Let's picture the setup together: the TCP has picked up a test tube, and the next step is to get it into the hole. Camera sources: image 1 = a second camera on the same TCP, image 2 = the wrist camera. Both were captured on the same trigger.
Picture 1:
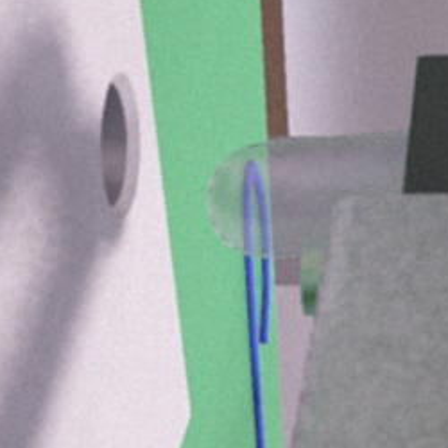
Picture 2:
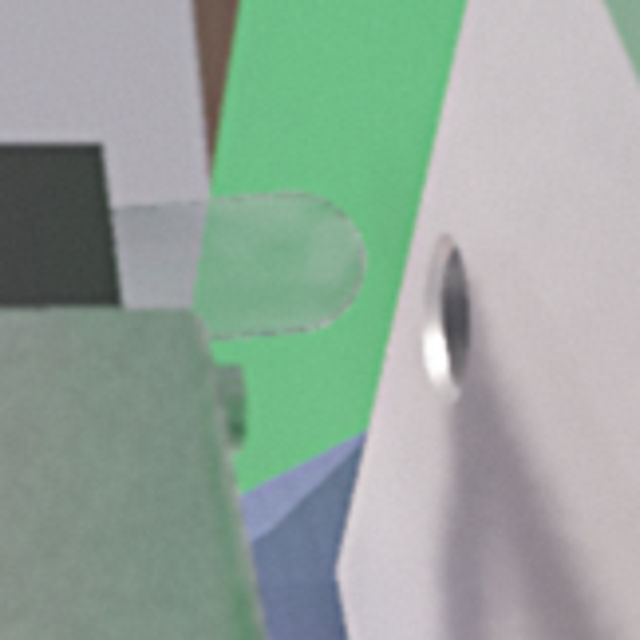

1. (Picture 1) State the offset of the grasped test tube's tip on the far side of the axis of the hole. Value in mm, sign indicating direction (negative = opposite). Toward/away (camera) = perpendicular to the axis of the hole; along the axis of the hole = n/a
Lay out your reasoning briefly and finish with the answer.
Picture 1: tip at (210, 205), hole at (121, 144)
Picture 2: tip at (362, 255), hole at (446, 318)
Let g be the gap along the axis, d the offset away from picture 1's camera, and s the offset downward in picture 1
s ≈ 5.9 mm
In picture 1 it looks 8.4 mm out along the axis: 0.96 g + 0.26 d - 0.01 s = 8.4
In picture 2 it looks -5.0 mm across the axis (down is positive): -0.96 d - 0.29 s = -5.0
Solving: g = 7.9 mm, d = 3.4 mm
Final answer: 3.4
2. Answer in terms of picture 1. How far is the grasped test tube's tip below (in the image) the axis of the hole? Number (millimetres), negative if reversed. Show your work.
Tip at (210, 205), hole at (121, 144)
Gap along the axis ≈ 7.8 mm
Pushed straight in, it lands at (131, 205)
Its miss has a component of 61.0 px toward the bottom of the picture
Scale that way ≈ 10.32 px/mm
Offset = 61.0 / 10.32 = 5.9 mm
Final answer: 5.9
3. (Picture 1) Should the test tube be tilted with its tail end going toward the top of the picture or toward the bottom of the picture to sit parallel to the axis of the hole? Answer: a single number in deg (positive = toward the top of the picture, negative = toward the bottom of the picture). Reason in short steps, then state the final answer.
Tip at (210, 205)
10 mm back along its center line: (310, 196)
If it were straight, that would be at (312, 204)
The difference has a component of 8.7 px toward the top of the picture
At about 10.23 px/mm, that's 8.7 / 10.23 = 0.9 mm
Its tail end leans asin(0.9 / 10) = 5° that way, so its tip points toward the bottom of the picture
Final answer: -5
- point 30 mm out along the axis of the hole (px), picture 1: (434, 142)
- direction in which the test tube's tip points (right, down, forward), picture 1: [-0.99, 0.09, 0.07]
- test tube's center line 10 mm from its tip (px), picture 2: (236, 267)
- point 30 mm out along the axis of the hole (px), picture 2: (81, 321)
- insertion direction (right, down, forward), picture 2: [1.00, -0.01, -0.01]
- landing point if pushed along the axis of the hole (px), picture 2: (460, 254)
